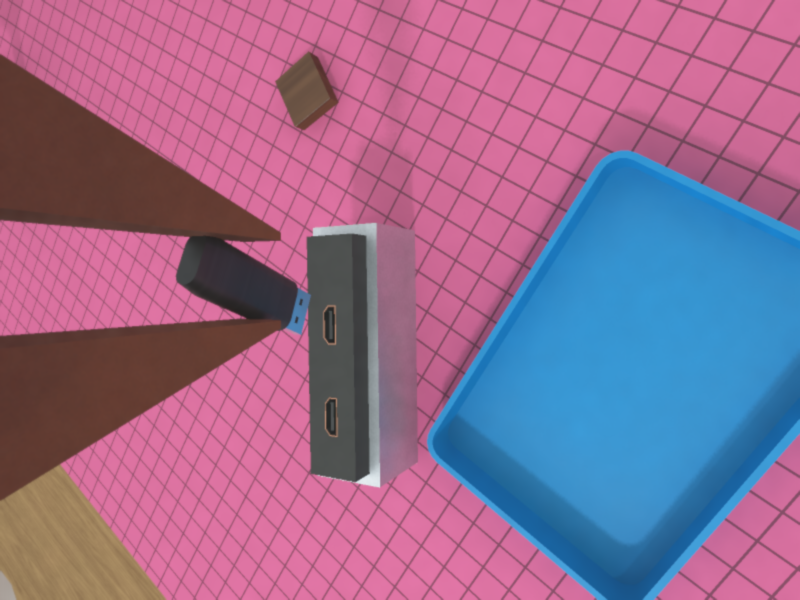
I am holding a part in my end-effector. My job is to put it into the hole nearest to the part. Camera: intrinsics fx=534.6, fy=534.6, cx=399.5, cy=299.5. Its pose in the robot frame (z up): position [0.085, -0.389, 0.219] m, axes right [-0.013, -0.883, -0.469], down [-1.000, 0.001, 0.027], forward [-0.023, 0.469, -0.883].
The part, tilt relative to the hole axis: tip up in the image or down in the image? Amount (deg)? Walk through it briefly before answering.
Tip at (301, 314)
30 mm back along its center line: (238, 282)
If it were straight, that would be at (234, 320)
The difference has a component of 37.1 px up in the image
At about 3.48 px/mm, that's 37.1 / 3.48 = 10.7 mm
Its rear end leans asin(10.7 / 30) = 21° that way, so its tip points down in the image
Answer: 21° down
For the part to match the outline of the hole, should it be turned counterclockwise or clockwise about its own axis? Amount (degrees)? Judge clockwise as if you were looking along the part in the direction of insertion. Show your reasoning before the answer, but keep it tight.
Across its tip, its midline runs from (296, 334) to (306, 295)
Matched to the hole, that would run from (296, 334) to (305, 295)
So it's rolled about 2° clockwise
Answer: 2° counterclockwise
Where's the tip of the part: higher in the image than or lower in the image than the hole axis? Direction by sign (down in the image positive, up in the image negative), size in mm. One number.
-4.7
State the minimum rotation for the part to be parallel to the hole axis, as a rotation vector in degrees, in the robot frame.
[0, -21, 0]
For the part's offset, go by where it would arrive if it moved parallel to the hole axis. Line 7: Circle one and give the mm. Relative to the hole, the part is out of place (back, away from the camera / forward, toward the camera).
Forward, toward the camera, 11.5 mm
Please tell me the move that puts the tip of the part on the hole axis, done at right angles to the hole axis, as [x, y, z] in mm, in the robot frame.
[-5.8, 11.0, 0.0]
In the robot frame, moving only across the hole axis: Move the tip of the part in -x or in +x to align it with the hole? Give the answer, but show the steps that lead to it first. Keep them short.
Move down in the image ≈ 4.7 mm, along [-1.00, -0.10, 0.00]
Move away from the camera ≈ 11.5 mm, along [-0.10, 1.00, 0.00]
x: 4.7 × -1.0 + 11.5 × -0.1 = -5.9 mm
Answer: -x
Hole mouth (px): (329, 325)
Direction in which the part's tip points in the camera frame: [0.45, 0.33, 0.83]
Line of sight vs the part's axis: 42°
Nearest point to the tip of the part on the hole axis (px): (276, 331)
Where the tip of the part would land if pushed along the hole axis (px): (352, 310)
